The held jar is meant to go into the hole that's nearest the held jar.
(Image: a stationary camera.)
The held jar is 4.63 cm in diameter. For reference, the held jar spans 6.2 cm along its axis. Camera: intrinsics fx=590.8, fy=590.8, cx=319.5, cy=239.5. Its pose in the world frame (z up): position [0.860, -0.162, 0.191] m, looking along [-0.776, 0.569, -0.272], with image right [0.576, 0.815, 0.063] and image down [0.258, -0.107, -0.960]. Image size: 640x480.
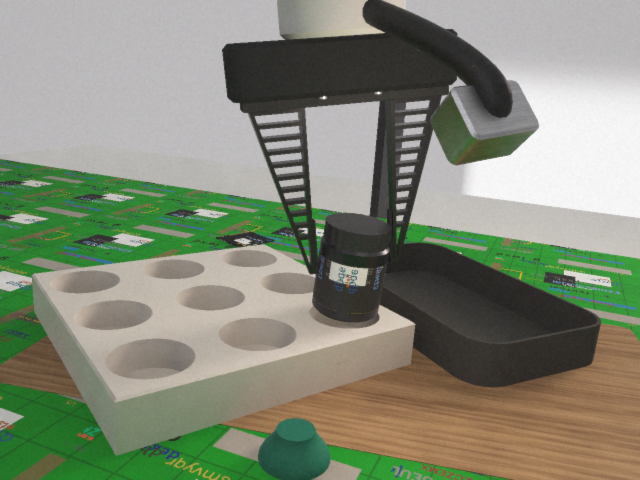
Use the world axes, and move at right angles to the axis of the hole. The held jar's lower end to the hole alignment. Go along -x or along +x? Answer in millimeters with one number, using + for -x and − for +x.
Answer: -0.7
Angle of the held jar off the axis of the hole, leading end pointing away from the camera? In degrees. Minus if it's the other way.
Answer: 3.7
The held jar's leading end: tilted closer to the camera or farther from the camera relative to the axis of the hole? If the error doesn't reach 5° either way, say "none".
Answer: none
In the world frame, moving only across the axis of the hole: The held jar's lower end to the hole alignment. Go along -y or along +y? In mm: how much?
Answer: -y, 0.3 mm
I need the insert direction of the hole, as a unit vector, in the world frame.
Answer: [0.00, 0.00, -1.00]
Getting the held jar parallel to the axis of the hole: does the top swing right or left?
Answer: left
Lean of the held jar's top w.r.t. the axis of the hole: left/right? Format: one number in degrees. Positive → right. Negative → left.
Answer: 4.5
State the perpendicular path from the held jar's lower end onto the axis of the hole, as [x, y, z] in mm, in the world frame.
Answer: [0.7, -0.3, 0.0]
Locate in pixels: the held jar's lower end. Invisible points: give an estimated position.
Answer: (344, 307)
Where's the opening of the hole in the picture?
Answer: (344, 313)
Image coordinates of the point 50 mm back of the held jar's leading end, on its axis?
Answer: (356, 240)
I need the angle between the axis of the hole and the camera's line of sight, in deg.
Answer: 67.3°
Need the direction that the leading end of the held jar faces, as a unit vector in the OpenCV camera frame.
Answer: [-0.14, 0.93, 0.34]
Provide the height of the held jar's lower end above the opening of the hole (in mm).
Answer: 4.3 mm
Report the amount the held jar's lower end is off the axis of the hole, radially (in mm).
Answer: 0.7 mm
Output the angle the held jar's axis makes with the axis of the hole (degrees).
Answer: 5.8°
